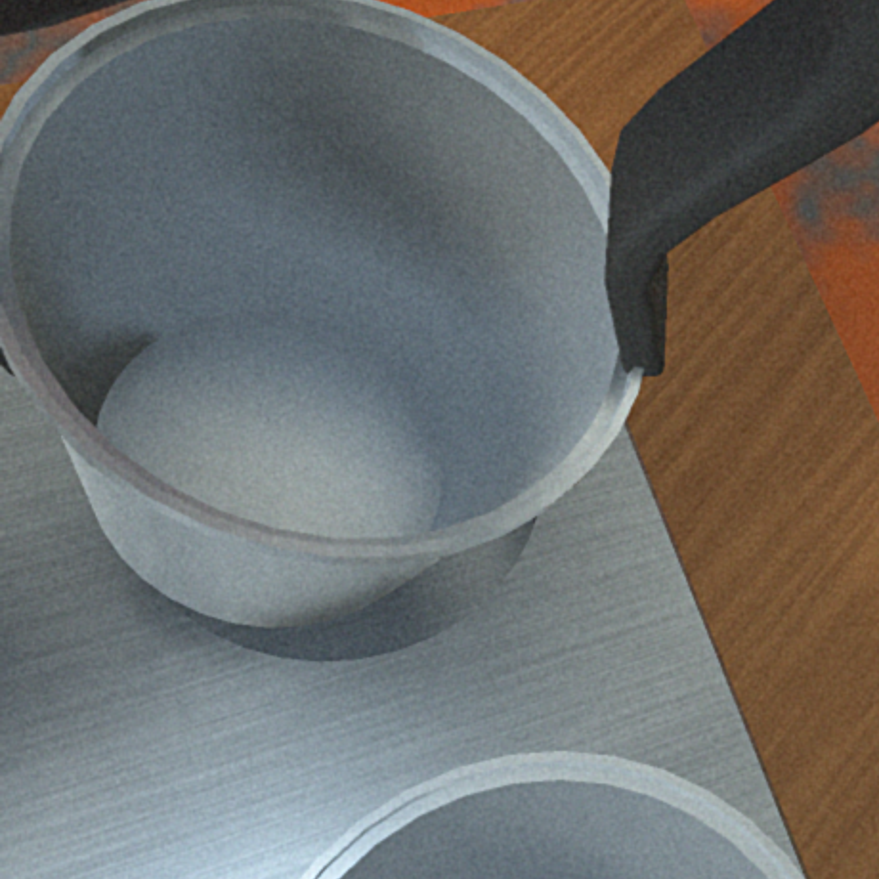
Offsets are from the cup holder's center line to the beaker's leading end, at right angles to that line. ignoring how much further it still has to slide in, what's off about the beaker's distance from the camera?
it's too close

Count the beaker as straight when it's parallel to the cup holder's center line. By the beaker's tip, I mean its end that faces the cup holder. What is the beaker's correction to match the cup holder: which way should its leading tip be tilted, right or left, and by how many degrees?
Right, 12 degrees

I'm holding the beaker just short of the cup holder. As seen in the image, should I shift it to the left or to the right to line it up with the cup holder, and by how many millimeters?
To the right, 7.1 mm

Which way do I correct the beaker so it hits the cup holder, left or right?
right
